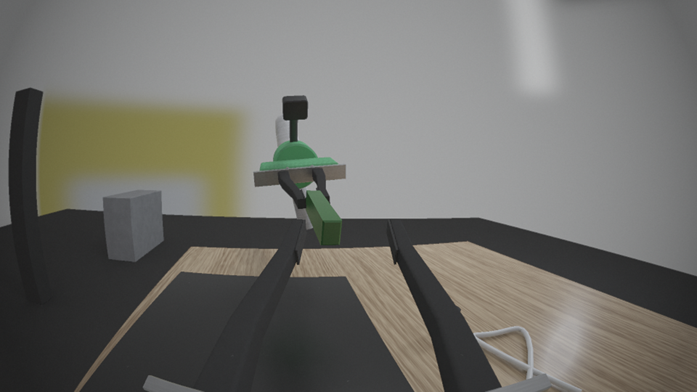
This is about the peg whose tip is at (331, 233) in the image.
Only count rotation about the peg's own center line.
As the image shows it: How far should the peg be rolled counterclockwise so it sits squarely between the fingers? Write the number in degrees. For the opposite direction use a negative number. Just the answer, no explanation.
7
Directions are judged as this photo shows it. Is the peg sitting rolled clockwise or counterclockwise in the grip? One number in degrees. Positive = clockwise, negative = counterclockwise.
7
